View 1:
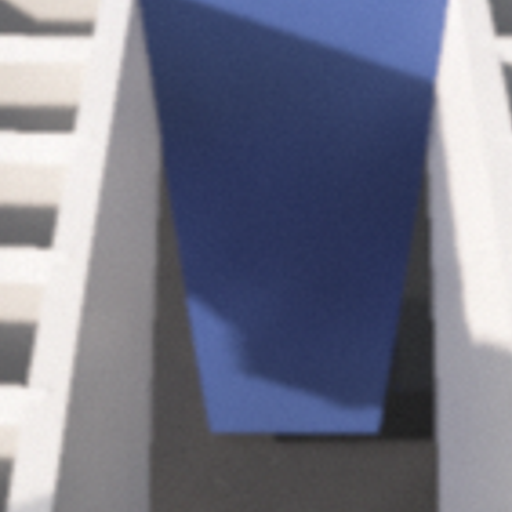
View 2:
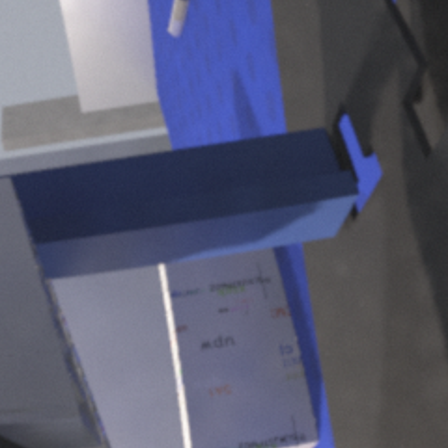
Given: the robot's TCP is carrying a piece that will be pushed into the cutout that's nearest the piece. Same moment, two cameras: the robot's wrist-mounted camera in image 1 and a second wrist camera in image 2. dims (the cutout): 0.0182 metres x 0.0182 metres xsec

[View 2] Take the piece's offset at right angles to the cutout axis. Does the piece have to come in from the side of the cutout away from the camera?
Yes
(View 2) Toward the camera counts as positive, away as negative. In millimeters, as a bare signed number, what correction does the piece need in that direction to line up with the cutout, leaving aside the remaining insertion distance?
6.2
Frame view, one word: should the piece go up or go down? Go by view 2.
up
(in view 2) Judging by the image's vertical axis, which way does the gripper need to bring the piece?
Up
